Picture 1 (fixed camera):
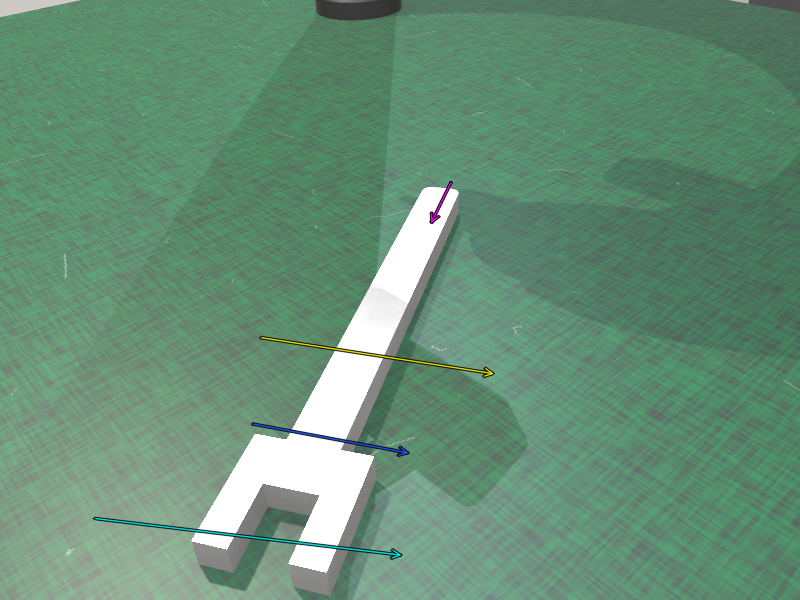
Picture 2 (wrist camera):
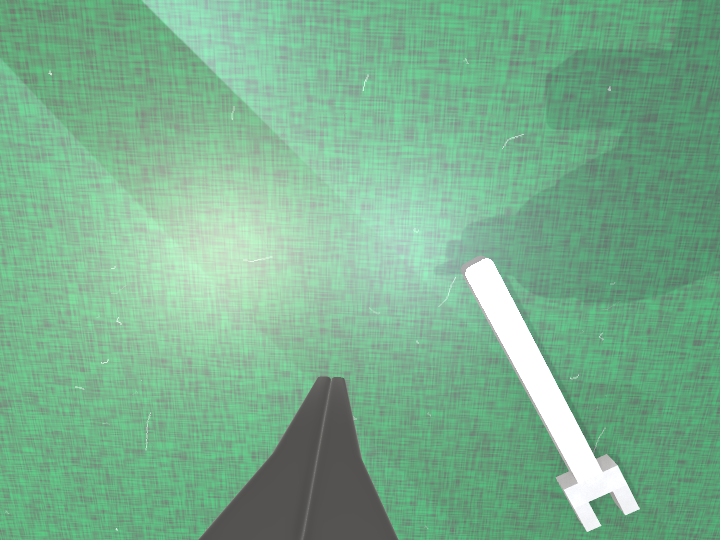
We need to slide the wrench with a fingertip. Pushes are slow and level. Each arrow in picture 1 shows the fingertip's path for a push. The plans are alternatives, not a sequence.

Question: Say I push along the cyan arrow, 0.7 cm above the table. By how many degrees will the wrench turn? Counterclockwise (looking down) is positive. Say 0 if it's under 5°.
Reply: 24

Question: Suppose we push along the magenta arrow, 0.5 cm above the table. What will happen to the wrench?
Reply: It slides along with almost no turn.
